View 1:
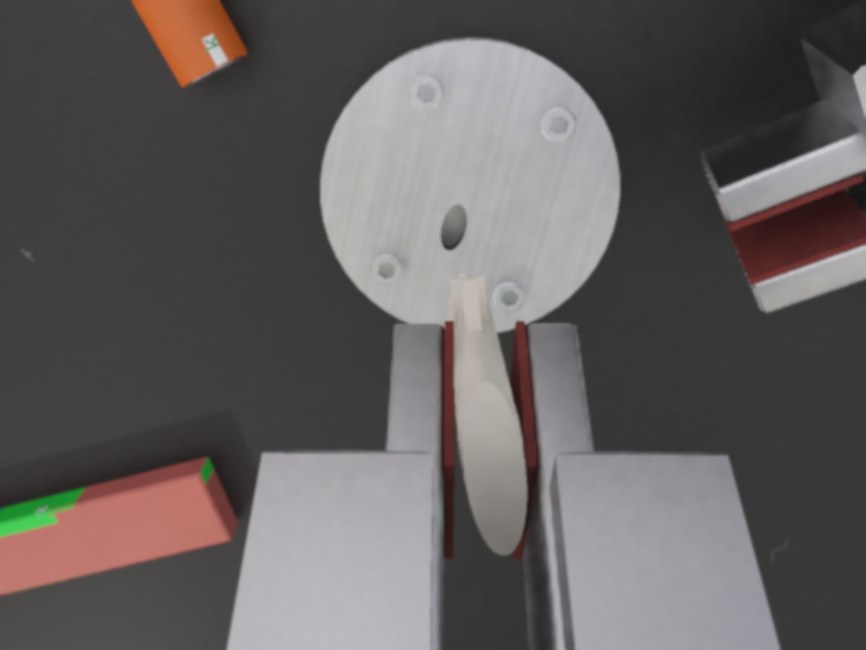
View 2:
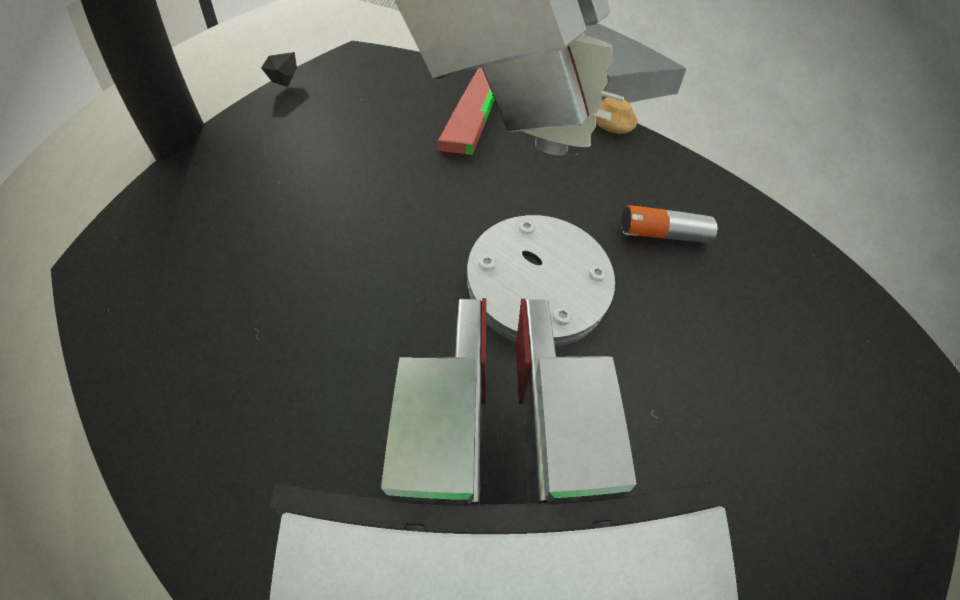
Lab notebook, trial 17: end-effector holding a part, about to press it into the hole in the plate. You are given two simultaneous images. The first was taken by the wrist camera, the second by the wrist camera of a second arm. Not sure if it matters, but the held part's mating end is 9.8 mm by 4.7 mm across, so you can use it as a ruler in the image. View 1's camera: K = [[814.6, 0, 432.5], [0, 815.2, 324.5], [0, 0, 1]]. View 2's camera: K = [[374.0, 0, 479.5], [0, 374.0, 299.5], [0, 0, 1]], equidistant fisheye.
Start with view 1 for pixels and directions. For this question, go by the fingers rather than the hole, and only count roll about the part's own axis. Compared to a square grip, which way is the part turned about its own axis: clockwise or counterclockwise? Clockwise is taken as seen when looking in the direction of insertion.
counterclockwise
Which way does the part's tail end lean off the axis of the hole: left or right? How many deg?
2.2° right
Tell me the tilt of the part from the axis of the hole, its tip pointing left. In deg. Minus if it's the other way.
+2.2
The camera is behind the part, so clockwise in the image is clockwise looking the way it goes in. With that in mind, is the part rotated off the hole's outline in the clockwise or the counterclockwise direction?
It's rotated off in the counterclockwise direction.
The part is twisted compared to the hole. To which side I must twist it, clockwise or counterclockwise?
Clockwise
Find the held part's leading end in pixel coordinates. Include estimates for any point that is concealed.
(471,335)
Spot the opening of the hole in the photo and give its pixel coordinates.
(453,227)
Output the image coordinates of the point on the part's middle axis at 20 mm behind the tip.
(482,398)
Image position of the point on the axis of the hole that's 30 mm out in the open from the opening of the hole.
(455,275)
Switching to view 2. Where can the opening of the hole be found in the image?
(532,257)
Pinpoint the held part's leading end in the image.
(550,149)
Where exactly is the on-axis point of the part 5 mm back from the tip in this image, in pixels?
(553,136)
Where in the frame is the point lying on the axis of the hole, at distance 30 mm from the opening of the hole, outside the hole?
(543,204)
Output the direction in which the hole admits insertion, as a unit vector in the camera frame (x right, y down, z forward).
[-0.02, 0.52, 0.85]
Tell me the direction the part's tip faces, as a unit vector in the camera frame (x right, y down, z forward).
[-0.01, 0.49, 0.87]
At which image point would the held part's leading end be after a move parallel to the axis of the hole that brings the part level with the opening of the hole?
(528,260)
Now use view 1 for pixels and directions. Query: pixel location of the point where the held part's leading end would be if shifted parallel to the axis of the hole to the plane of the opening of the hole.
(463,230)
